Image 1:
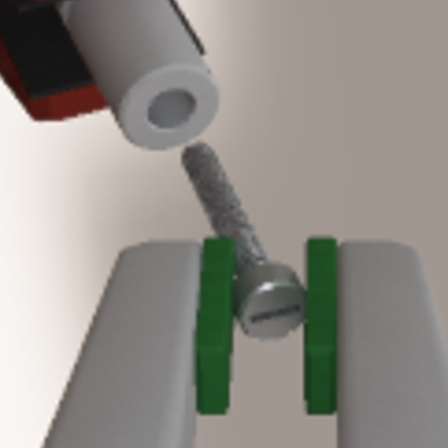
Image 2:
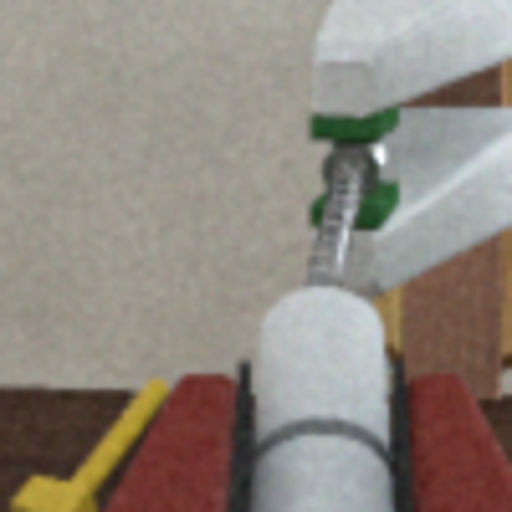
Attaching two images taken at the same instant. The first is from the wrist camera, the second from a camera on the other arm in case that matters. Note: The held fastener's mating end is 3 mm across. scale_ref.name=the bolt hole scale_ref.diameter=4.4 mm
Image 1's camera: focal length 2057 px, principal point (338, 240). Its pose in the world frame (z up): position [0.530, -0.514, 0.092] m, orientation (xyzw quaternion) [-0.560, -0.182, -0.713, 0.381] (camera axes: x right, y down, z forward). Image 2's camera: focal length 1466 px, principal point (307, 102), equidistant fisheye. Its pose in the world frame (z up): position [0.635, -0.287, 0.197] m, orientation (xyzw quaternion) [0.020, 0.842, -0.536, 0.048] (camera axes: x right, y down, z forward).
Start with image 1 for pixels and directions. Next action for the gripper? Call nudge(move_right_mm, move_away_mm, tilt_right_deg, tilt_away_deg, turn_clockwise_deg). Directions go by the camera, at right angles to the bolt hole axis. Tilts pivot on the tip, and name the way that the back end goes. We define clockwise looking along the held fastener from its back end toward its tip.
nudge(0.0, 0.0, 2, 8, 0)
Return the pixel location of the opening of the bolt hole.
(171, 110)
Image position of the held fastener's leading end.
(196, 155)
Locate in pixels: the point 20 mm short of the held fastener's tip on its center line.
(263, 289)
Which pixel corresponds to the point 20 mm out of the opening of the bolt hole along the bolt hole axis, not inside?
(253, 256)
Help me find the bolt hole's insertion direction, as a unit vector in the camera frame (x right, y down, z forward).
[-0.38, -0.63, 0.67]
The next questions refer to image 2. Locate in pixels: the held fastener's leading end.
(322, 285)
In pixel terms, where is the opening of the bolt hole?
(321, 334)
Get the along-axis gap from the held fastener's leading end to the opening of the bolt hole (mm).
7 mm
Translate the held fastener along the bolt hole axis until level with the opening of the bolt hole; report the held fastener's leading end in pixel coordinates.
(321, 334)
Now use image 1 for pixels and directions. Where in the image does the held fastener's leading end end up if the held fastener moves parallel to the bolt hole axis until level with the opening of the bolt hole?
(171, 110)
